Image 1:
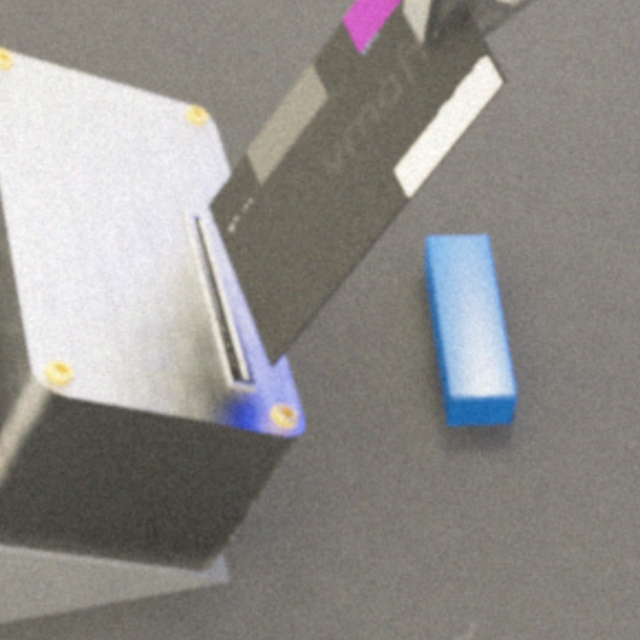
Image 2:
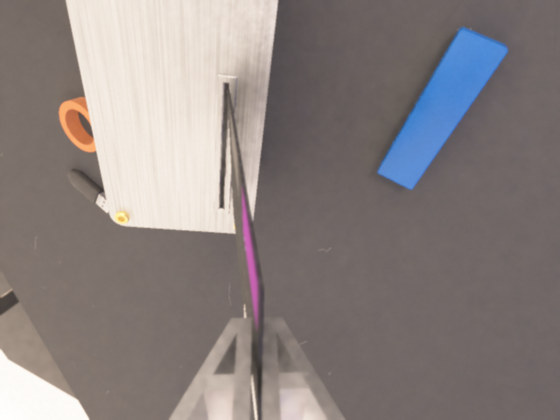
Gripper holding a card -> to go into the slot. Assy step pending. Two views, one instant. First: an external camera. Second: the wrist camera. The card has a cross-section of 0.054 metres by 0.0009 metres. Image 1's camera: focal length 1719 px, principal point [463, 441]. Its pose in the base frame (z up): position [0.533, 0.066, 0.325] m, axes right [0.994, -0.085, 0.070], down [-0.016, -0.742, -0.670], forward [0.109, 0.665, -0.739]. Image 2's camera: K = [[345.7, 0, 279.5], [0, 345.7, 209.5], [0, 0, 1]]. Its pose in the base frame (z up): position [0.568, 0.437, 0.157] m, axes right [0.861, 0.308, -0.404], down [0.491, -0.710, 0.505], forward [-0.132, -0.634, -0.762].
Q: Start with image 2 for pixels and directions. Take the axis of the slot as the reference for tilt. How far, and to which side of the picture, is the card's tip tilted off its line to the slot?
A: 7.1° to the left
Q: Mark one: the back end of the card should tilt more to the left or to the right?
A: left
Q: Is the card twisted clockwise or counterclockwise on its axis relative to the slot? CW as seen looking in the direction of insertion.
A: counterclockwise
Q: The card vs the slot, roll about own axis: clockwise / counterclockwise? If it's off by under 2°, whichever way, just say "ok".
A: counterclockwise
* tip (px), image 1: [238, 284]
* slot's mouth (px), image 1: [219, 293]
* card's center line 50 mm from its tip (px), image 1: [361, 125]
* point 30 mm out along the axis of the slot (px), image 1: [275, 195]
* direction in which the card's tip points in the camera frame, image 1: [-0.59, 0.65, 0.48]
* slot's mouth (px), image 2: [223, 154]
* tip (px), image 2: [231, 159]
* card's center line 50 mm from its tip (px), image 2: [243, 250]
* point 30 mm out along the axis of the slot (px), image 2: [216, 198]
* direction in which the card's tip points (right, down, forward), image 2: [-0.17, -0.61, 0.77]
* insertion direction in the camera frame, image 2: [-0.05, -0.61, 0.79]
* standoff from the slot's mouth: 4 mm
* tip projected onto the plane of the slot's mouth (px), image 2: [232, 154]
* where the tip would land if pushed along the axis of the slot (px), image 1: [231, 295]
